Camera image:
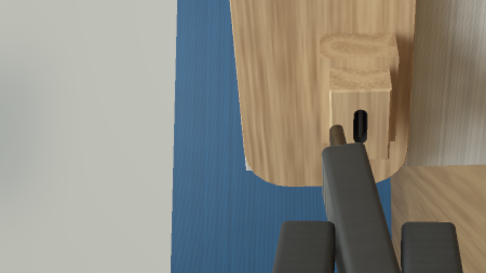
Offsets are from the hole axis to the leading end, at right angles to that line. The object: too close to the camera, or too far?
Too close
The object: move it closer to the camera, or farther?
Farther
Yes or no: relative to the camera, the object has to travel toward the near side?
No
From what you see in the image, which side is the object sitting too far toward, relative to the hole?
The left
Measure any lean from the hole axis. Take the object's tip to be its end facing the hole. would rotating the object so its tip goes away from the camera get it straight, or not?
yes
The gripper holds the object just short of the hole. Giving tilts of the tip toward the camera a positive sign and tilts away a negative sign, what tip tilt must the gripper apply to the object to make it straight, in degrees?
-5.4°
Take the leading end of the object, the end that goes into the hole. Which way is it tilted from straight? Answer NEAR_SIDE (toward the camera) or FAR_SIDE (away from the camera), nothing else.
NEAR_SIDE
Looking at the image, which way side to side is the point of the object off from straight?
Left
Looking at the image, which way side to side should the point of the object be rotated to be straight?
Right
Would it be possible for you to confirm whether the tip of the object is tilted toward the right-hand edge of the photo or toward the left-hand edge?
It is tilted toward the left-hand edge.
